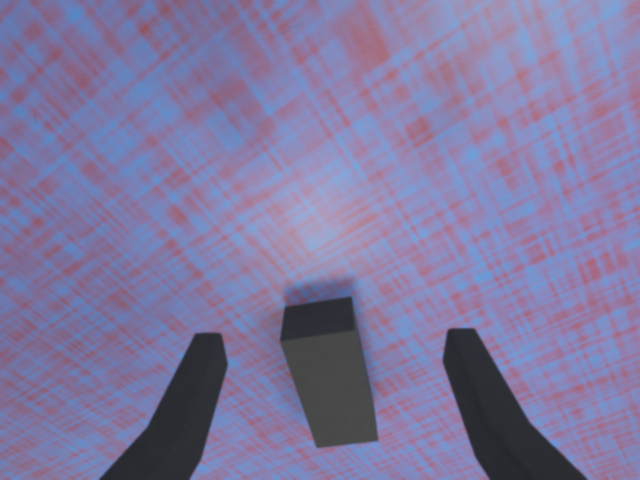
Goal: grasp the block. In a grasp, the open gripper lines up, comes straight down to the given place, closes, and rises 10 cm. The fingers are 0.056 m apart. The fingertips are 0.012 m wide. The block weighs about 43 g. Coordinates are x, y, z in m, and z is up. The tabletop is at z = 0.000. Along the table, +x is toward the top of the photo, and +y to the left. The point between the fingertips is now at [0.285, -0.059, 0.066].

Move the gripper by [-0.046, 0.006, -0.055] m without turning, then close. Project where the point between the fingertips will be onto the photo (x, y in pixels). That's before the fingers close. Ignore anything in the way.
[316, 333]

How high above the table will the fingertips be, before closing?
0.011 m

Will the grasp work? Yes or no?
Yes
